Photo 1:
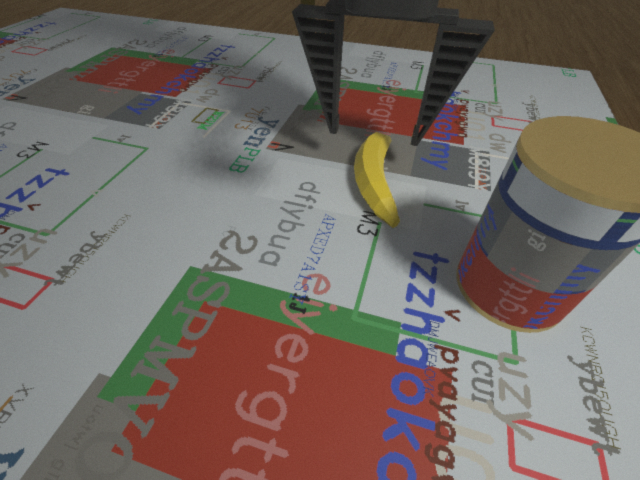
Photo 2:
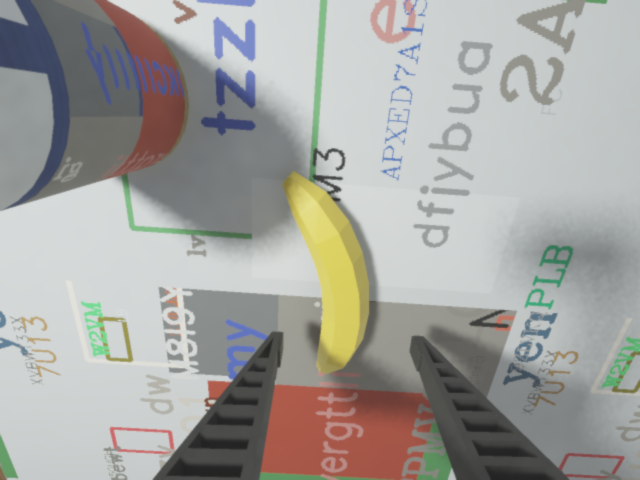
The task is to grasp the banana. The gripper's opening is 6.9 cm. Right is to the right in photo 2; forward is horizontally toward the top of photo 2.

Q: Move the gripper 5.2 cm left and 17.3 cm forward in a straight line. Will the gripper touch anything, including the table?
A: Yes
